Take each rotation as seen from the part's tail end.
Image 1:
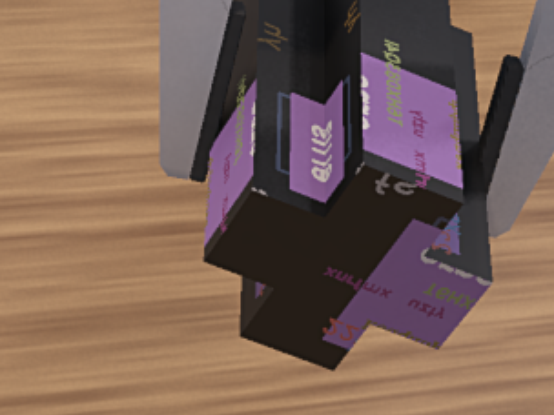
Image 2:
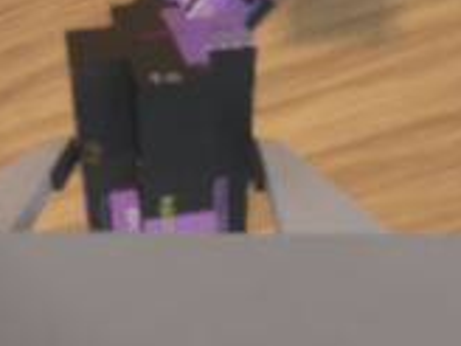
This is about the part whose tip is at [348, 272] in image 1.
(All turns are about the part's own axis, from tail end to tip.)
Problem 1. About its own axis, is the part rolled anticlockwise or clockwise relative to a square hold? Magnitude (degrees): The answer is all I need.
13° anticlockwise
